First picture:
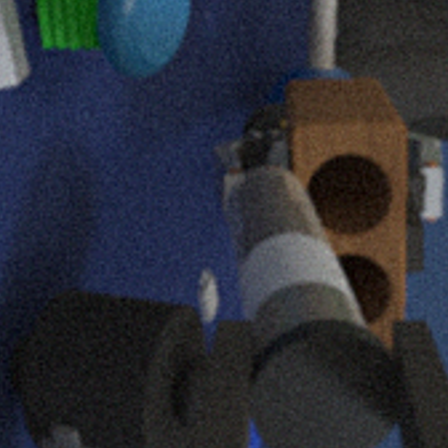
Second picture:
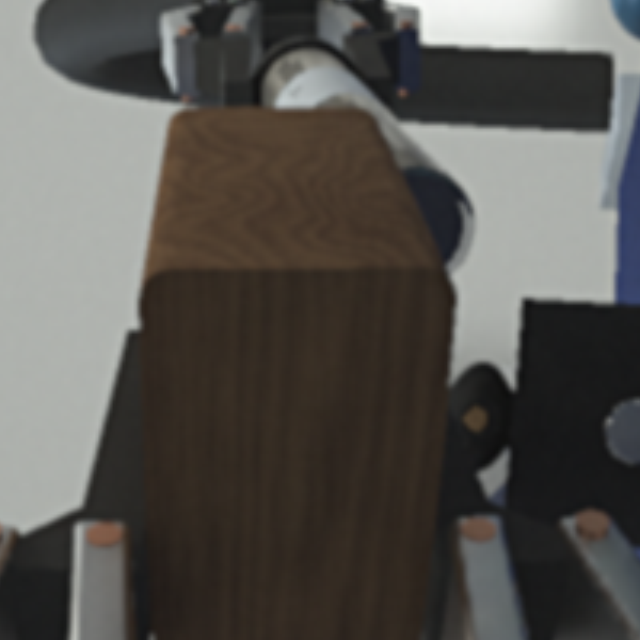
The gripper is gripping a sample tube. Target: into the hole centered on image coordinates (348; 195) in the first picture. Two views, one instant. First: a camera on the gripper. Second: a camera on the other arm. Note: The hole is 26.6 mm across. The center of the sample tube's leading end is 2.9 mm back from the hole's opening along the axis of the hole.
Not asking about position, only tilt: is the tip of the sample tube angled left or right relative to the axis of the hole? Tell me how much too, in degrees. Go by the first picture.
5.6 deg left
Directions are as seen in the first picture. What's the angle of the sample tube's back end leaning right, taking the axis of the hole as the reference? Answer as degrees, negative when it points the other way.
+5.6
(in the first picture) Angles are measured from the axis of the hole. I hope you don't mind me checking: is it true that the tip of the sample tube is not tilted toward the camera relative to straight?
No
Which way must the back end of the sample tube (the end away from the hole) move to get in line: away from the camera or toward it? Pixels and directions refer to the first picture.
Toward it
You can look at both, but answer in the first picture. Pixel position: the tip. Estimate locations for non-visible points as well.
(266, 204)
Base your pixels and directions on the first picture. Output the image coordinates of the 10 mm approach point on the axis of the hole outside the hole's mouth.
(351, 205)
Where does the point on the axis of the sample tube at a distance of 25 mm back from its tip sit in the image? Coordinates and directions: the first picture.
(275, 233)
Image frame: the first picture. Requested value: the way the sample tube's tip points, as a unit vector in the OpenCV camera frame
[-0.13, -0.28, 0.95]
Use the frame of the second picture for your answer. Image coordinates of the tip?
(411, 234)
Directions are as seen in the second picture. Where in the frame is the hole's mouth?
(272, 235)
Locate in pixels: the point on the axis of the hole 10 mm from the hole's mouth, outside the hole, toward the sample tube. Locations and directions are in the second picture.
(270, 215)
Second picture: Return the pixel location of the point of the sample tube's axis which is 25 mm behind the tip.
(379, 191)
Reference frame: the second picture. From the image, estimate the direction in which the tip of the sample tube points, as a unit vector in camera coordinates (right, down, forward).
[0.10, 0.26, -0.96]
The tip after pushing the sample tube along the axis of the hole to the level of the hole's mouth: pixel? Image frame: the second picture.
(413, 240)
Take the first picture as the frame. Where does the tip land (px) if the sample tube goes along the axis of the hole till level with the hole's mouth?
(266, 201)
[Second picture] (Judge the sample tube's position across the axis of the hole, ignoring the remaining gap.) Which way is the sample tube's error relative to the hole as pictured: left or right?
Right
